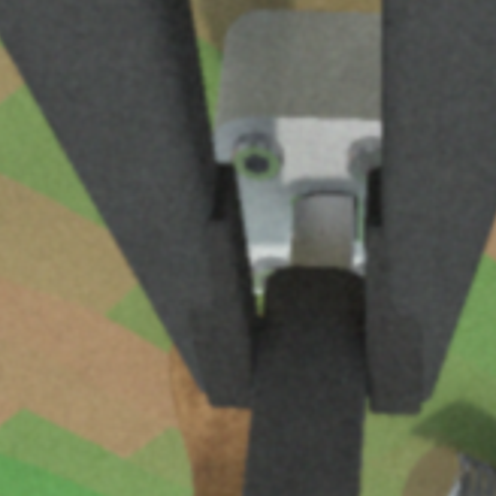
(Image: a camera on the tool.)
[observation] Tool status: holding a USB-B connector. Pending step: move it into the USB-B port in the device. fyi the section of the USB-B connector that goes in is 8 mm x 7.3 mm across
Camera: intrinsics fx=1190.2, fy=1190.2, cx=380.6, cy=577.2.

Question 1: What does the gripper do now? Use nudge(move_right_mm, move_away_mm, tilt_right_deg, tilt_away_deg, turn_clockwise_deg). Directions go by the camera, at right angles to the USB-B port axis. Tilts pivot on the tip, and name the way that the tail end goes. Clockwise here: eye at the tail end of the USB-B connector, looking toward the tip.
nudge(0.2, 2.5, 0, 0, 0)
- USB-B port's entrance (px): (327,217)
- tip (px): (325,216)
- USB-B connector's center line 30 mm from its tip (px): (308,424)
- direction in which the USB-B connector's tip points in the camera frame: [0.05, -0.91, 0.40]
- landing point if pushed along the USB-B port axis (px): (326,203)
